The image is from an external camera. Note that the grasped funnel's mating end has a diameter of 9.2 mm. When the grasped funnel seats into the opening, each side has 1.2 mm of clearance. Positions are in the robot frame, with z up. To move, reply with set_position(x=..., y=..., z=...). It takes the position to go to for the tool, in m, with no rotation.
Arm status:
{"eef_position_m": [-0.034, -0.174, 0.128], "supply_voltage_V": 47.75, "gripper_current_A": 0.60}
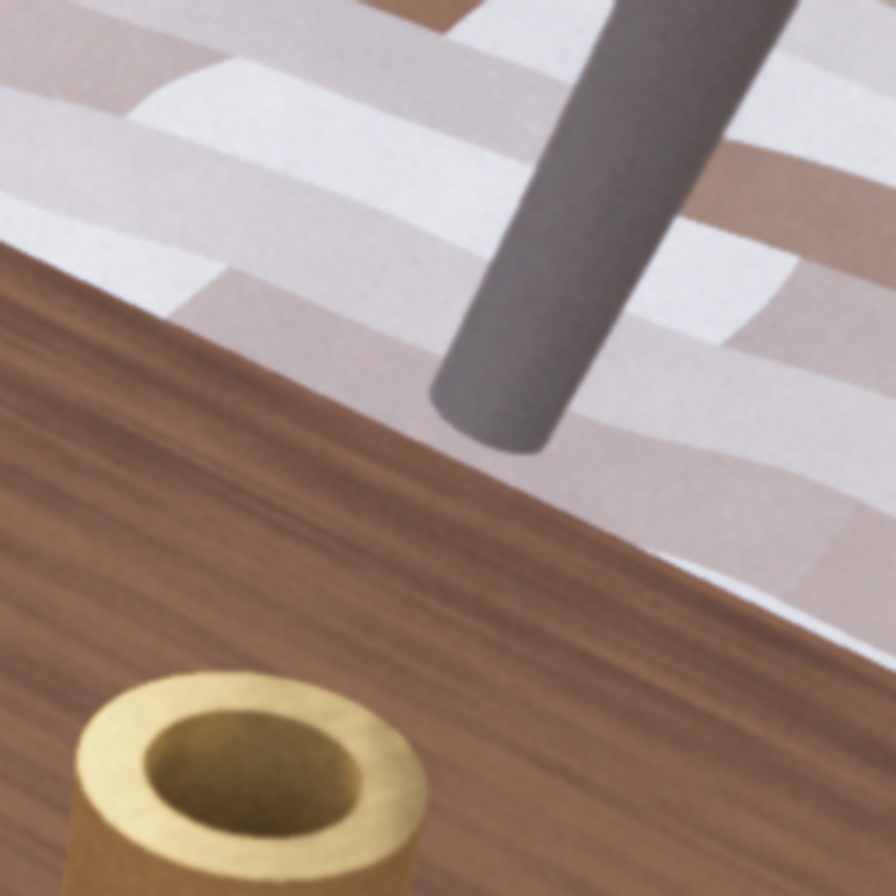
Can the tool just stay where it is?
set_position(x=-0.034, y=-0.174, z=0.128)
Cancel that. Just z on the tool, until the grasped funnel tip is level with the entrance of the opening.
set_position(x=-0.034, y=-0.174, z=0.122)
